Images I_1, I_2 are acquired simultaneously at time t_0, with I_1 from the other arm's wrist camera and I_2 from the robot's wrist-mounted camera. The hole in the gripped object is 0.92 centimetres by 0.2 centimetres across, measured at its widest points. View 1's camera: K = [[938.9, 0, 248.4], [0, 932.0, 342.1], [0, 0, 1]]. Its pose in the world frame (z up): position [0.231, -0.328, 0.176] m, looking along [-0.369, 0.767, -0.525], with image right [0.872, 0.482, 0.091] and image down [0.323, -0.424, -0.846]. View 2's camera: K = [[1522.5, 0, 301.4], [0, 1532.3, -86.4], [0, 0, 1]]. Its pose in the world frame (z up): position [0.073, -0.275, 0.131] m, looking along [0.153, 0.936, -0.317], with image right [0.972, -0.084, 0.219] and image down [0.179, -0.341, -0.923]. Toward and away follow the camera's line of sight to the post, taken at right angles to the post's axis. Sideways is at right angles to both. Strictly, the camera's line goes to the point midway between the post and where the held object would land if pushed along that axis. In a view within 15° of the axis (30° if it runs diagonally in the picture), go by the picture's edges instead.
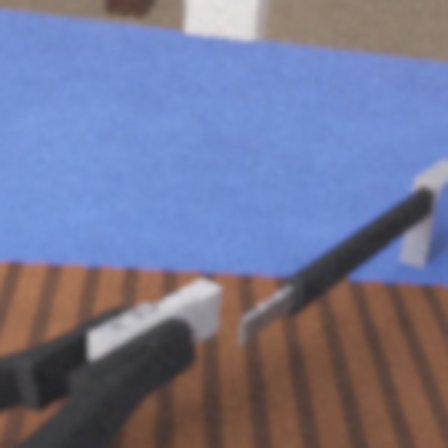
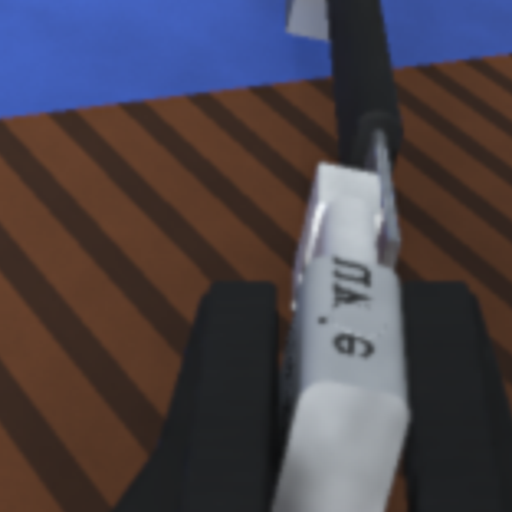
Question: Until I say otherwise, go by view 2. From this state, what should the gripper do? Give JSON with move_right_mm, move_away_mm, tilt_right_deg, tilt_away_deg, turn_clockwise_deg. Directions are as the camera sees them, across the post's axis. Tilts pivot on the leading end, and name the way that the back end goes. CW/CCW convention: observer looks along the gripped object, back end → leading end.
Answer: {"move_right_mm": 5.6, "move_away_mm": 11.0, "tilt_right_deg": 2, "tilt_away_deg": 1, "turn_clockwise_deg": 1}

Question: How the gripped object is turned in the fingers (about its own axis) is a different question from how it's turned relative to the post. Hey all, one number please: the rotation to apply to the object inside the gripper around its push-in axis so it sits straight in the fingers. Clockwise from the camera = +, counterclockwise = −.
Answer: -13°

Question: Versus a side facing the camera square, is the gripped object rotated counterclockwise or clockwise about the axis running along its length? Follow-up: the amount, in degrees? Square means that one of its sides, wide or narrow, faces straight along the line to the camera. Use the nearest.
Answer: clockwise, 12°
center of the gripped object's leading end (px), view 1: (209, 305)
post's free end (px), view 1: (241, 332)
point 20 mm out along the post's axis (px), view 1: (203, 359)
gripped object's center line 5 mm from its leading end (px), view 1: (199, 311)
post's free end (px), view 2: (386, 269)
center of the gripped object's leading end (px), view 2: (336, 221)
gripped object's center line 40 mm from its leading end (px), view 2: (337, 428)
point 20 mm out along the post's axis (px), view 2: (398, 364)
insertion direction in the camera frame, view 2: [-0.02, -0.33, 0.94]
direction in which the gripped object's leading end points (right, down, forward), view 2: [0.02, -0.32, 0.95]
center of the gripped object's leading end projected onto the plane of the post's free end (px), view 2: (335, 199)
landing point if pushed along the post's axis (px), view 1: (219, 298)
